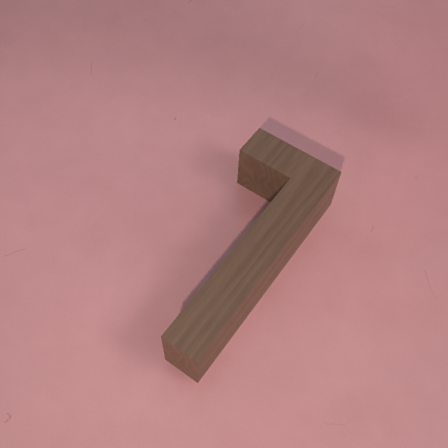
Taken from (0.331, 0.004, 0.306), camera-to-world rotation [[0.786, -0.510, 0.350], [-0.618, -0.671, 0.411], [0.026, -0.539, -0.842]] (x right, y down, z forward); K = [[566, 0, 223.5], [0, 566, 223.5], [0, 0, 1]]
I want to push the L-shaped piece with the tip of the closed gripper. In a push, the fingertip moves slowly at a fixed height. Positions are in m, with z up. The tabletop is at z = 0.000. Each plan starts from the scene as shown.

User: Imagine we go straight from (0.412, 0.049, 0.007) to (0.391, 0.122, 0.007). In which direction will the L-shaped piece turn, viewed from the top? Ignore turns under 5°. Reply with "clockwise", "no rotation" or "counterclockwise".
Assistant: clockwise

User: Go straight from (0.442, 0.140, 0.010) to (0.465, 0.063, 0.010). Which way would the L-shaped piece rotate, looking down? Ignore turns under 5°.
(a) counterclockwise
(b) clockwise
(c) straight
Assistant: a

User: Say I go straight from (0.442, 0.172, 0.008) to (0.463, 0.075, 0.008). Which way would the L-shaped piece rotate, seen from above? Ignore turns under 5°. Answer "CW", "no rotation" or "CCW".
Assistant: CCW

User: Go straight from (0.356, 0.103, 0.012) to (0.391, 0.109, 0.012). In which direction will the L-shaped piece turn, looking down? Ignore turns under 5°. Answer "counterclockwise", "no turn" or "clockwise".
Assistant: no turn

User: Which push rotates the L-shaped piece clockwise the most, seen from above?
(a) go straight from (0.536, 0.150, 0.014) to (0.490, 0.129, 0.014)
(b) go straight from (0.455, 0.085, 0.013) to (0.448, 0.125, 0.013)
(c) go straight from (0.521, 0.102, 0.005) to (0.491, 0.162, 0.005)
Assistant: (b)

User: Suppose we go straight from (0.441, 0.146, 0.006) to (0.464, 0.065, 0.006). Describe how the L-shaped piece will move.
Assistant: It slides, and turns counterclockwise by about 25° (seen from above).
